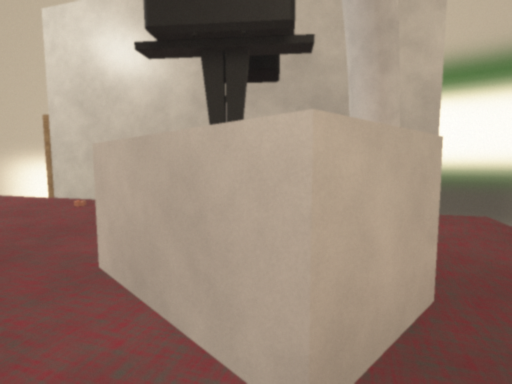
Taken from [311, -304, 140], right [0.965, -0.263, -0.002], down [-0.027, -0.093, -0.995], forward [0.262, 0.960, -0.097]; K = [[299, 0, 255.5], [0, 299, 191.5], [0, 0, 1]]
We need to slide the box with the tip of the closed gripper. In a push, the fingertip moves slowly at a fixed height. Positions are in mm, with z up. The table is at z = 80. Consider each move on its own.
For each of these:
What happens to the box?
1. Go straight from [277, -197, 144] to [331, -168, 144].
It slides along with almost no turn.
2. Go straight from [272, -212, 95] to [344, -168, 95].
It slides, and turns counterclockwise by about 20° (seen from above).
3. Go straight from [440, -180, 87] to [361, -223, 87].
It slides, and turns clockwise by about 35° (seen from above).
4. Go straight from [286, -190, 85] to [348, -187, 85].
It slides, and turns counterclockwise by about 30° (seen from above).
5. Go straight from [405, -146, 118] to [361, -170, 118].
It slides, and turns clockwise by about 15° (seen from above).
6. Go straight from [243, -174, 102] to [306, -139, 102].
It slides, and turns clockwise by about 15° (seen from above).
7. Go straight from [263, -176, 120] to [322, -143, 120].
It slides, and turns clockwise by about 20° (seen from above).
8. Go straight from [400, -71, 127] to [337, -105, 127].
It slides, and turns counterclockwise by about 15° (seen from above).
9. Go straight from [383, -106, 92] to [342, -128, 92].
It slides, and turns counterclockwise by about 20° (seen from above).
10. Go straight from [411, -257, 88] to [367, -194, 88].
It slides along with almost no turn.
